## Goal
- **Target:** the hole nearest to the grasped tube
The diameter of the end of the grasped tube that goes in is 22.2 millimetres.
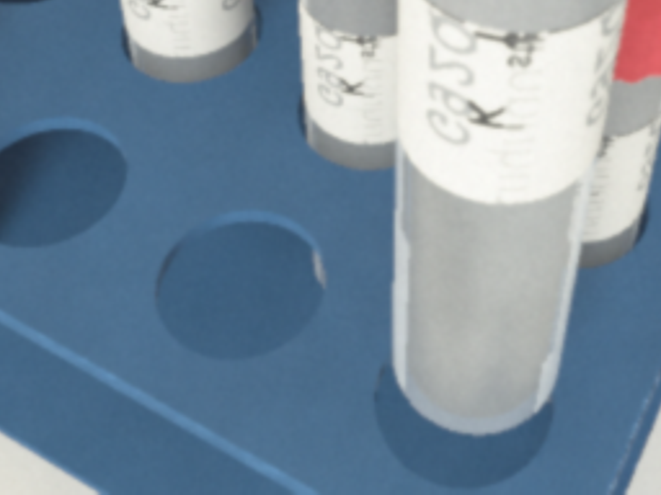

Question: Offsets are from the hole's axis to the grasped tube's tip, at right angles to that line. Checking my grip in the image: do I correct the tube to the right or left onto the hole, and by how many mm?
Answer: Left, 1 mm
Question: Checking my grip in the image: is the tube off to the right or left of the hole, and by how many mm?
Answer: Right, 1 mm
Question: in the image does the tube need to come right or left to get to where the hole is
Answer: left
